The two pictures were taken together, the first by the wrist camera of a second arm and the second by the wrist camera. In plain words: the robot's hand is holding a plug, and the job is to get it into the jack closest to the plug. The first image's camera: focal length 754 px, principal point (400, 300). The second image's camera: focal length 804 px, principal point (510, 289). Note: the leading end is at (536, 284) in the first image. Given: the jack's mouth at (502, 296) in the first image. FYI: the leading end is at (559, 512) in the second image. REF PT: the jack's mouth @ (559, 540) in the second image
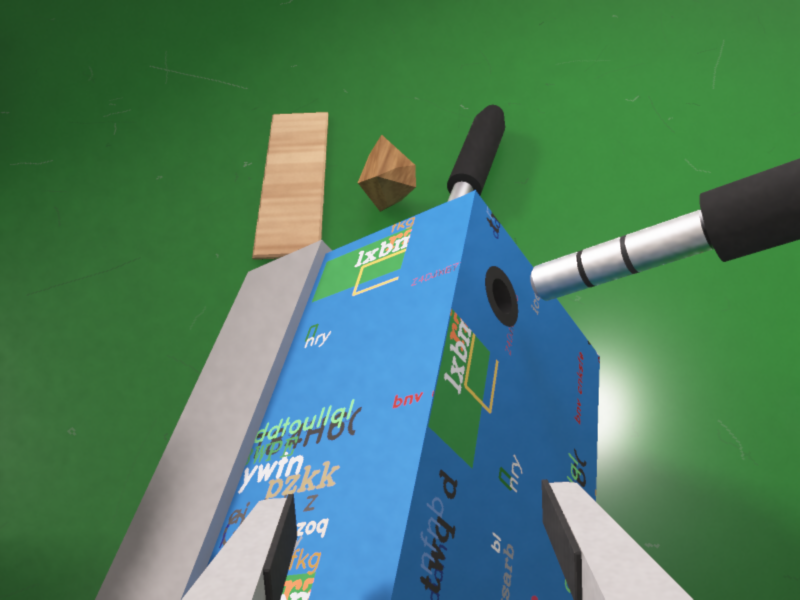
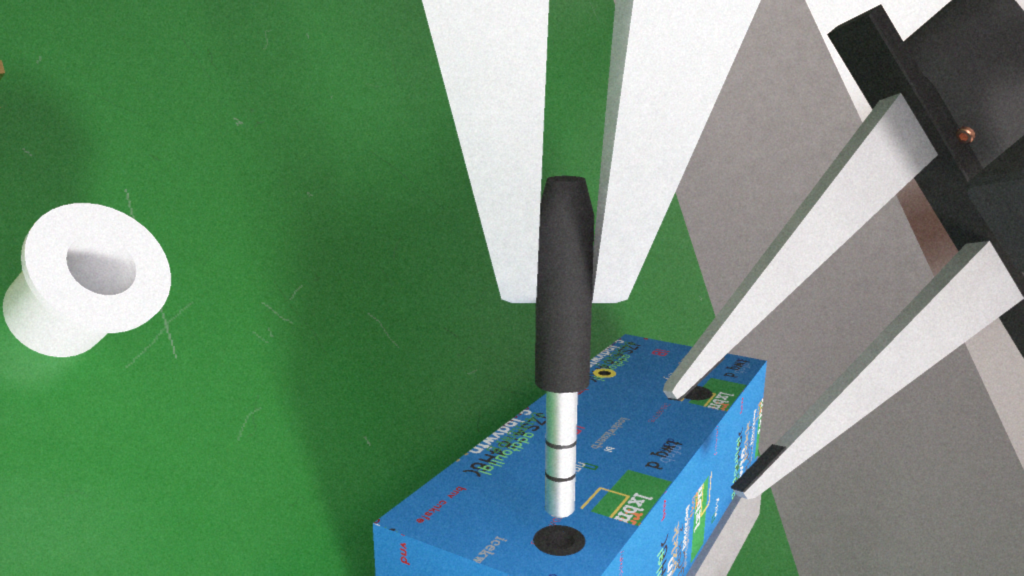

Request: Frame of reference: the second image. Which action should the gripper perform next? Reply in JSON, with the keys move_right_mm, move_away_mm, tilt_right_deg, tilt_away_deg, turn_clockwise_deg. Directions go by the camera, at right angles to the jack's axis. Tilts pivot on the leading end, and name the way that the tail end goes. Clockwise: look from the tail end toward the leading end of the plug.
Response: {"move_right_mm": 0.1, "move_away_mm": 0.0, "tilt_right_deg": 0, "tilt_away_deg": 0, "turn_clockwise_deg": 0}
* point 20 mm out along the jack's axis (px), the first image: (607, 261)
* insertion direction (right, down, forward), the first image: [-0.79, 0.28, 0.54]
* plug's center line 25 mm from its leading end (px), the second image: (561, 404)
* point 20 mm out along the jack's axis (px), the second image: (560, 457)
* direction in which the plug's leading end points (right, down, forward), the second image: [0.00, 0.96, 0.29]
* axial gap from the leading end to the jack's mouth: 7 mm
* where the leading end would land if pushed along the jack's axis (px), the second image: (559, 540)
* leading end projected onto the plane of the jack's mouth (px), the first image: (502, 296)
